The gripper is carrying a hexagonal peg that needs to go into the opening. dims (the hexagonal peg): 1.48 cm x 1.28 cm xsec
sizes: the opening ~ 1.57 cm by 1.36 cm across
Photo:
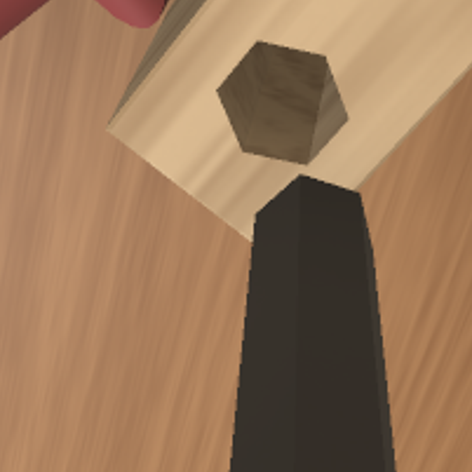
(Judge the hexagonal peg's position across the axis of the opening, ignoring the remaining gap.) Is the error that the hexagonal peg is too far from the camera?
Yes
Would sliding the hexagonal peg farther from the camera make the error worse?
Yes
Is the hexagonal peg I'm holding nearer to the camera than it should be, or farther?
It's farther than it should be.
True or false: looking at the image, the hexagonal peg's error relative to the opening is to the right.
True
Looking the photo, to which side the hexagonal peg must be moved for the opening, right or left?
Left
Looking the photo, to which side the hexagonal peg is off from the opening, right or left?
Right
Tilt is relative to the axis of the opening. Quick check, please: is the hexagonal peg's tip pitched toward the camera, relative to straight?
No
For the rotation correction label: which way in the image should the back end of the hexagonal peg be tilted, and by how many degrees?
Left, 3°
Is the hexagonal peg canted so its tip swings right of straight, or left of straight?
Left
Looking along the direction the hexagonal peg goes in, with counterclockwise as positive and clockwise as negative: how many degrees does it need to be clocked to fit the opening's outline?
8°
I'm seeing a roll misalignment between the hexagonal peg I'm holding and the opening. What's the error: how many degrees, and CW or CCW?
8° CW
